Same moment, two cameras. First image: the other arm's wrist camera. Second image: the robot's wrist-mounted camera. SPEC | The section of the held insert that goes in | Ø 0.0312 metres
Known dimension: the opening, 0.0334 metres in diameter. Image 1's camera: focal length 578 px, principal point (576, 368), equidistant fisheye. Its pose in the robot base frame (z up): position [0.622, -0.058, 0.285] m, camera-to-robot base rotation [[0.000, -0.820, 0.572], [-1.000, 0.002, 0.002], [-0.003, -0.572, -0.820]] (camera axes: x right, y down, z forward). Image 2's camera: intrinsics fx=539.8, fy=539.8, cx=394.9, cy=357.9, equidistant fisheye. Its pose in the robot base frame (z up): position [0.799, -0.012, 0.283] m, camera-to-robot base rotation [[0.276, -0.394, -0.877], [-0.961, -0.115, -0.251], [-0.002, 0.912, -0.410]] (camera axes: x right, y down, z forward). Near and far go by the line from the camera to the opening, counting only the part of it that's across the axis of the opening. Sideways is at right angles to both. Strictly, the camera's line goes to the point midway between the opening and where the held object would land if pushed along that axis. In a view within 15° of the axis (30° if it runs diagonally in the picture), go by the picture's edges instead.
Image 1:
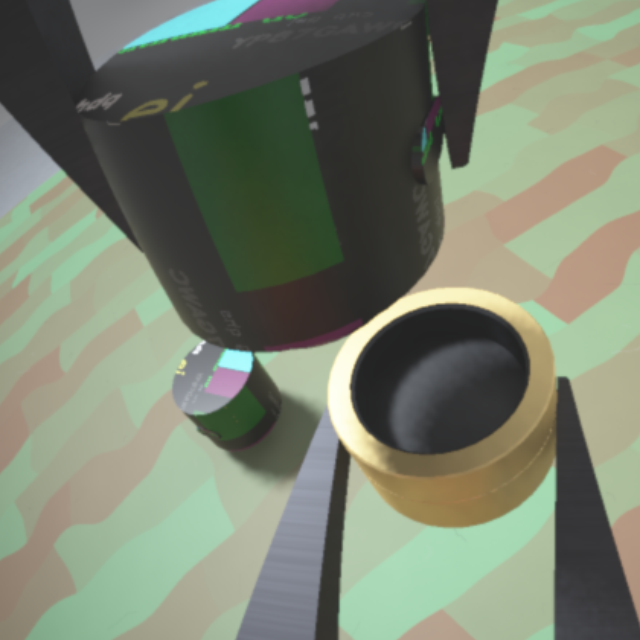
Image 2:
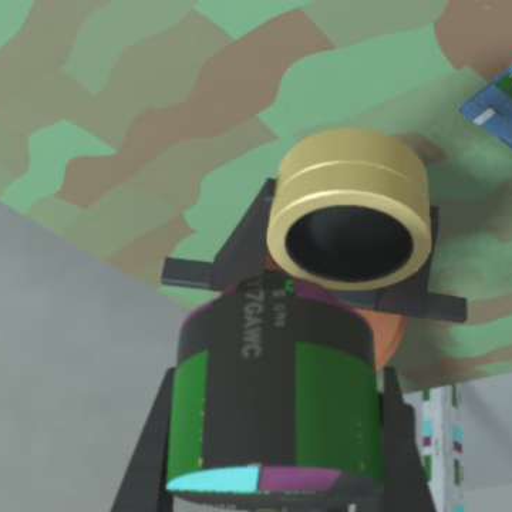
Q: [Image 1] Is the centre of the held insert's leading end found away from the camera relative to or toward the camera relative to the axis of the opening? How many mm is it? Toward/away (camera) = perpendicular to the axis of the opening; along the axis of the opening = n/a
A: 10 mm away

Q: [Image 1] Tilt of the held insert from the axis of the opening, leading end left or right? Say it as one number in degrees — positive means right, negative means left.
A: -4

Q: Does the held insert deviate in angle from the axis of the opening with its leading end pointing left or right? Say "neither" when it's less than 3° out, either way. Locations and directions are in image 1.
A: left

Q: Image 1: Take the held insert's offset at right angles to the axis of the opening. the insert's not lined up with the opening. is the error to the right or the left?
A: to the left

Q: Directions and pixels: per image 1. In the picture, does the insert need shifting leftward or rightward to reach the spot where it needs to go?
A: It needs shifting rightward.
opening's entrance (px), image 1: (437, 371)
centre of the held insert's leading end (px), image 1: (316, 280)
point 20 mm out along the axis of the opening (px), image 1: (414, 298)
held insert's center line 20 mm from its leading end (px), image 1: (285, 181)
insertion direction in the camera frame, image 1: [0.00, 0.59, 0.81]
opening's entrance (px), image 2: (348, 247)
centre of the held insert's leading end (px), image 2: (277, 309)
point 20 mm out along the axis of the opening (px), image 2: (345, 311)
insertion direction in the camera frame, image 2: [-0.01, -0.90, 0.43]
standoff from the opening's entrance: 23 mm
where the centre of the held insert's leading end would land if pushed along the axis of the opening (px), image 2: (286, 233)
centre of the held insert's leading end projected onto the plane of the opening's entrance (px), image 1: (355, 363)
